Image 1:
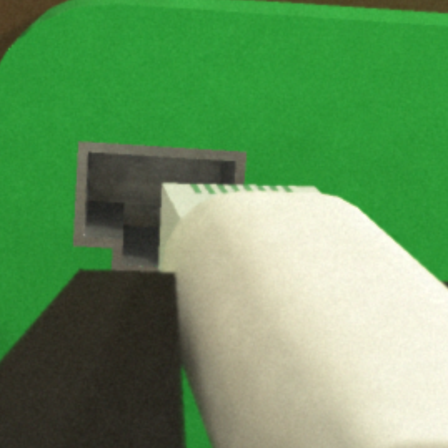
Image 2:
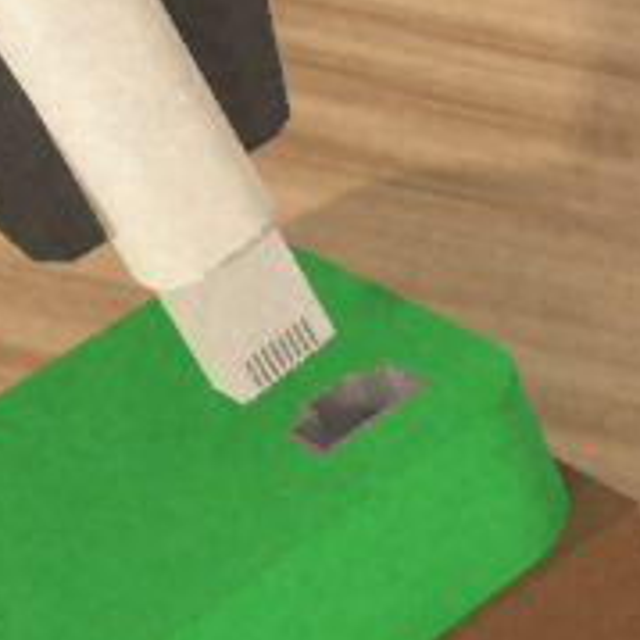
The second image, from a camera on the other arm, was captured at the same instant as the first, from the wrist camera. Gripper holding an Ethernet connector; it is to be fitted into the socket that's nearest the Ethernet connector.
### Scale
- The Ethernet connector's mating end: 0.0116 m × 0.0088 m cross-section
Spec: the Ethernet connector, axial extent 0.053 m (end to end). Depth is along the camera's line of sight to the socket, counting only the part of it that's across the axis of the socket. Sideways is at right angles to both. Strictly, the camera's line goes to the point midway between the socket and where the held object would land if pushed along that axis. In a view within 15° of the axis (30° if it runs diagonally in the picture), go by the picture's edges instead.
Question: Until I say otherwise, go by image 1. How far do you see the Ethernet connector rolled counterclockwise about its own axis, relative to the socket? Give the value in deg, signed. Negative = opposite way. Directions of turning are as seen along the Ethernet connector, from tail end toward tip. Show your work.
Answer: Across its tip, its midline runs from (159, 225) to (310, 228)
Matched to the socket, that would run from (160, 223) to (310, 230)
So it's rolled about 1° counterclockwise
Answer: +1
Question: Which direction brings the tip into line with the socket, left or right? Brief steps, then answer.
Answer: Tip at (235, 226), socket at (159, 199)
Gap along the axis ≈ 9.6 mm
Pushed straight in, it lands at (227, 201)
Its miss has a component of 67.8 px right
Scale that way ≈ 12.08 px/mm
Offset = 67.8 / 12.08 = 5.6 mm
Answer: Left
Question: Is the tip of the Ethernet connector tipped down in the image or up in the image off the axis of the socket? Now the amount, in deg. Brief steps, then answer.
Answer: Tip at (235, 226)
30 mm back along its center line: (319, 349)
If it were straight, that would be at (275, 345)
The difference has a component of 4.8 px down in the image
At about 17.1 px/mm, that's 4.8 / 17.1 = 0.3 mm
Its tail end leans asin(0.3 / 30) = 1° that way, so its tip points up in the image
Answer: 1 degree up
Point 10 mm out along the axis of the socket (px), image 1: (162, 225)
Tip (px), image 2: (275, 362)
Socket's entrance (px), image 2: (355, 407)
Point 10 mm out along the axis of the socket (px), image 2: (319, 328)
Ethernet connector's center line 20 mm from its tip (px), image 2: (182, 203)
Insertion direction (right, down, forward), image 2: [0.30, 0.85, 0.44]
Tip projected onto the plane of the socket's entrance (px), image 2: (311, 438)
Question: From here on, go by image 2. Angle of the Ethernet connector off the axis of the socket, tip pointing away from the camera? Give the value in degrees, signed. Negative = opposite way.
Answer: +1
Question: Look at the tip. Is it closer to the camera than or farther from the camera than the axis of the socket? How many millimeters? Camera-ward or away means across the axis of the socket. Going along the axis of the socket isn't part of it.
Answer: 1.9 mm closer
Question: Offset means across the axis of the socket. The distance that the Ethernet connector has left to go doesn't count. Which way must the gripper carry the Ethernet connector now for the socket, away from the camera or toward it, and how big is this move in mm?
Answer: Away from the camera, 1.9 mm.
